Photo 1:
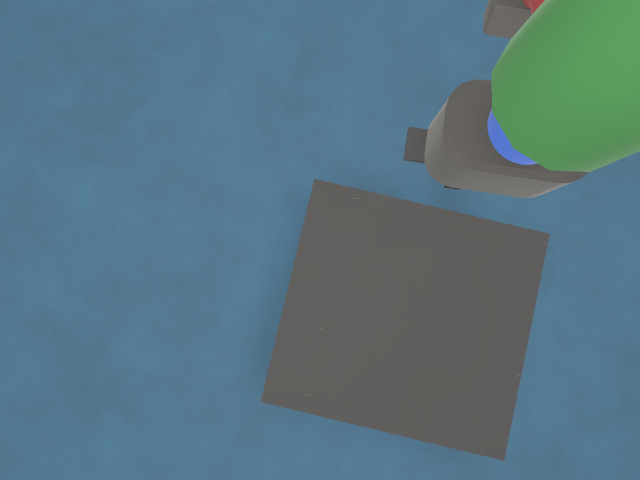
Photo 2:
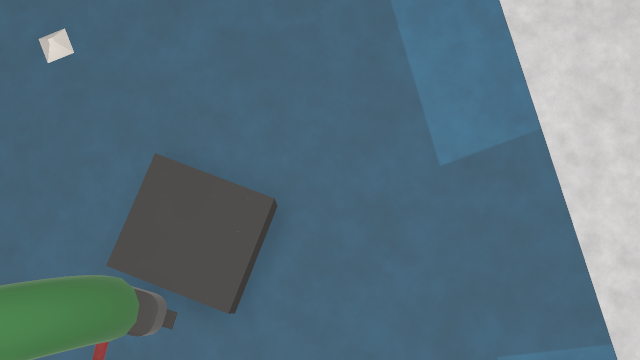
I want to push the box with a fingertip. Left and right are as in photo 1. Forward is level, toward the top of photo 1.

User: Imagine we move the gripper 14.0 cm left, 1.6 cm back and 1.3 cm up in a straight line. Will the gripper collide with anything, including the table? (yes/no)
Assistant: yes
